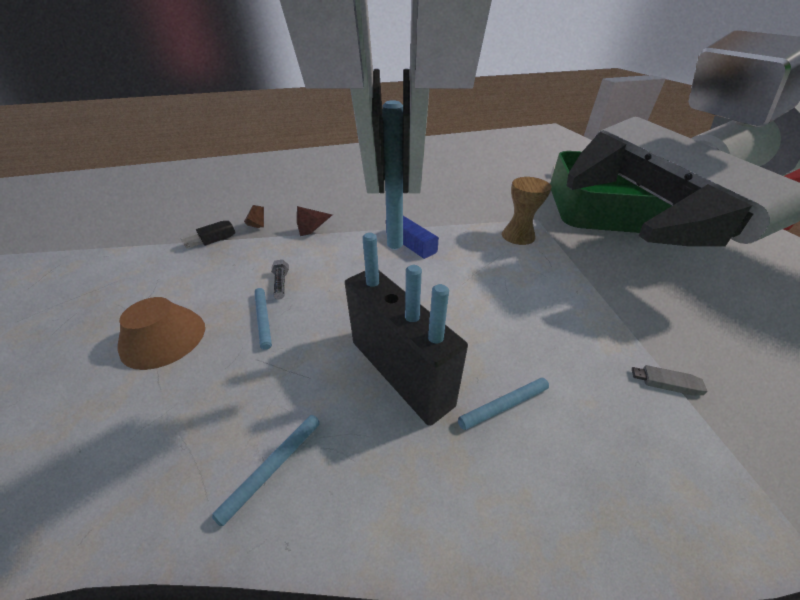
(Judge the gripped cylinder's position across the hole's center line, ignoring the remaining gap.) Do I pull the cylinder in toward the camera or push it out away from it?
Push it out away from the camera, 2.4 mm.
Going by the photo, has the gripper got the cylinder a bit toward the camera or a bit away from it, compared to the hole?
A bit toward the camera, 2.4 mm.
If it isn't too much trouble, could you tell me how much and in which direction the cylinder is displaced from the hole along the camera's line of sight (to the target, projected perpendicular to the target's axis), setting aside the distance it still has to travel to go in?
2.4 mm toward the camera
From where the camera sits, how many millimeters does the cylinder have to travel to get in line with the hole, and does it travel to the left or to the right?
2.4 mm, to the left
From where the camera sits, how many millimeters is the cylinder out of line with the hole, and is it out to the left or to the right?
2.4 mm, to the right
